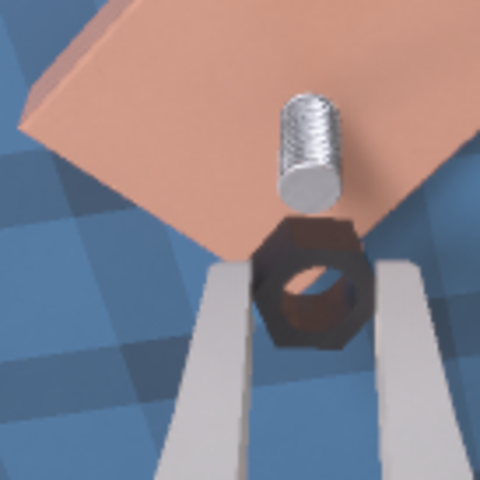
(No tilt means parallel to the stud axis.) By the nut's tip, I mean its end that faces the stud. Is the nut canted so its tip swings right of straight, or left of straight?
Left
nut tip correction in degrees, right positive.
9
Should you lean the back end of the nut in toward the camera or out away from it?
away
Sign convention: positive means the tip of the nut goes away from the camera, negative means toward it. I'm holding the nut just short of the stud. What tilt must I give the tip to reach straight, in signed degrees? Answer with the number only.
-6
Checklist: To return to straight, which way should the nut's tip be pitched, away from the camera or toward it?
The tip should be pitched 6° toward the camera.
